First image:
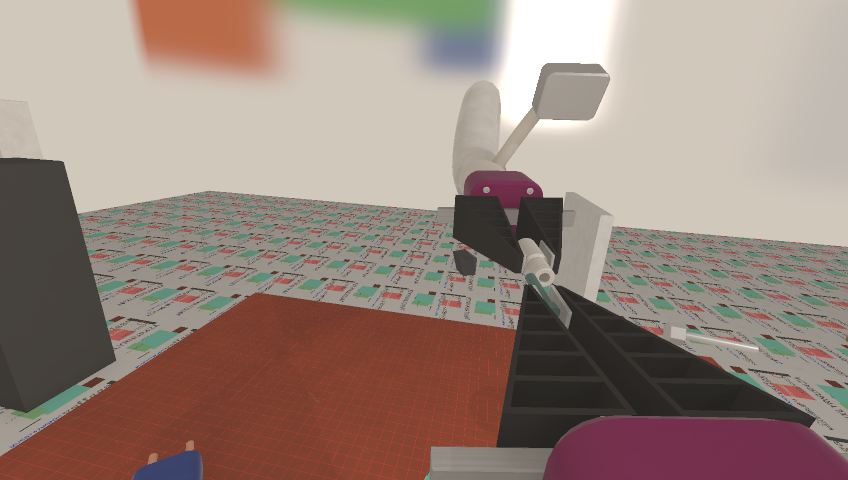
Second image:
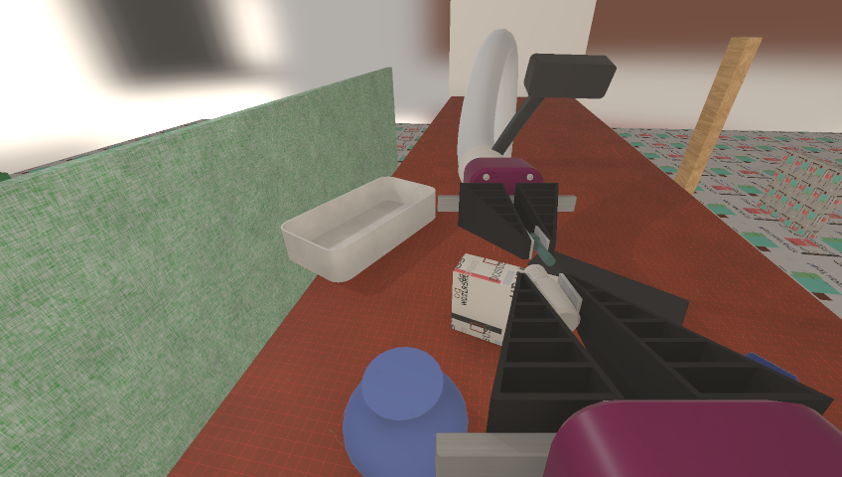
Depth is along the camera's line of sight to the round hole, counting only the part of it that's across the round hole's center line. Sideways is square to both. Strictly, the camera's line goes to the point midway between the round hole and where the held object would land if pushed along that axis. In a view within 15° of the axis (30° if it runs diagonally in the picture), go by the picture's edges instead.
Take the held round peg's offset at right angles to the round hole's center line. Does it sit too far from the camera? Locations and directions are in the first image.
No.

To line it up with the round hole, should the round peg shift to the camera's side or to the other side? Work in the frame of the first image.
the other side

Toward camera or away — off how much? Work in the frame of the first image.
8.9 mm toward the camera.

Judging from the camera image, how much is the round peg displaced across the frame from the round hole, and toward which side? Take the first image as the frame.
6.1 mm toward the left
